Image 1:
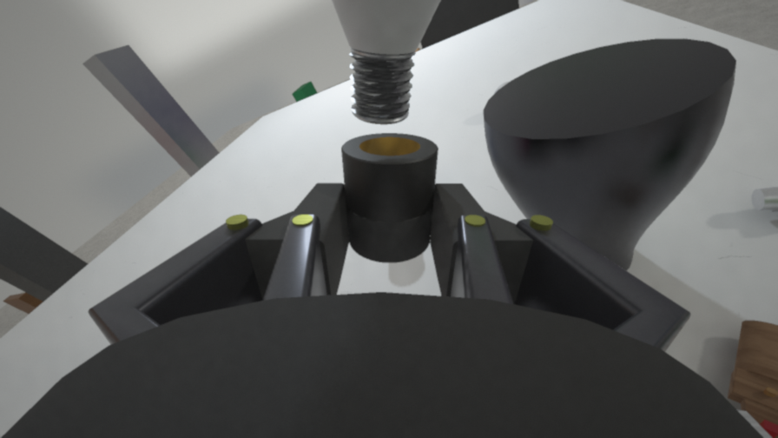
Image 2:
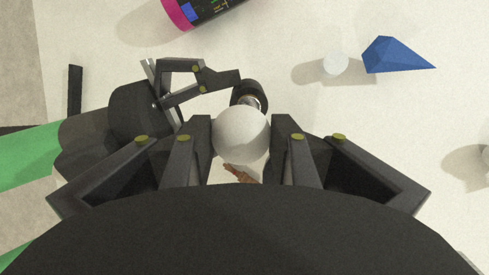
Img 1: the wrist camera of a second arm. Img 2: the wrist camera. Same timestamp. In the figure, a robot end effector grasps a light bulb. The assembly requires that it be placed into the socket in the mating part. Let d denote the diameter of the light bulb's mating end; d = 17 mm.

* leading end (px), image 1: (380, 113)
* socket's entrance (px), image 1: (389, 145)
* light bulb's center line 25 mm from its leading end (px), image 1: (384, 6)
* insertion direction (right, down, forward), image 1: [0.00, 0.85, 0.52]
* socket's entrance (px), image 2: (248, 106)
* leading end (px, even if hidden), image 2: (249, 106)
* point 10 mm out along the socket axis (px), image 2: (249, 111)
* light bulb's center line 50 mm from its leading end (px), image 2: (237, 150)
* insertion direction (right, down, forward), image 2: [-0.01, -0.47, 0.88]
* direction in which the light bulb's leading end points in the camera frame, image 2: [0.13, -0.55, 0.83]
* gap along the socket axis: 9.2 mm
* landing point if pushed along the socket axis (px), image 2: (248, 102)
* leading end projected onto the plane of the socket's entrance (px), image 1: (380, 145)
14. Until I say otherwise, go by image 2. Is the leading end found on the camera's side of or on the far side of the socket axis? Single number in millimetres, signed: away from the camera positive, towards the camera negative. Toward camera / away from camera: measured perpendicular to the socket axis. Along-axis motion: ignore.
-2.8
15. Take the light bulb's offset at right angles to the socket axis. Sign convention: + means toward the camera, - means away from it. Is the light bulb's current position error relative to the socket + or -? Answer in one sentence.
The error is +.
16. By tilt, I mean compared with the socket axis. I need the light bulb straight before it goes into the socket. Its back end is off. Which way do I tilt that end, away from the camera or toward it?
Toward the camera.
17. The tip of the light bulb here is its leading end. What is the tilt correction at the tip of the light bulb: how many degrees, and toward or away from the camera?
5° away from the camera
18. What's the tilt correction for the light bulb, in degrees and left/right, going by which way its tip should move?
9° left
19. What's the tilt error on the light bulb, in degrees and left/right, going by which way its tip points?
9° right
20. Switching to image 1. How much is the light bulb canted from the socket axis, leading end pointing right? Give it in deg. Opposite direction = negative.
-3
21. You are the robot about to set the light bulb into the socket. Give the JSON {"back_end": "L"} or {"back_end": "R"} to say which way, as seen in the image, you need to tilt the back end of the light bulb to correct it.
{"back_end": "L"}
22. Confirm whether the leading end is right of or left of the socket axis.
left
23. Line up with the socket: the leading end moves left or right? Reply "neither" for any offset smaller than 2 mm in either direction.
right
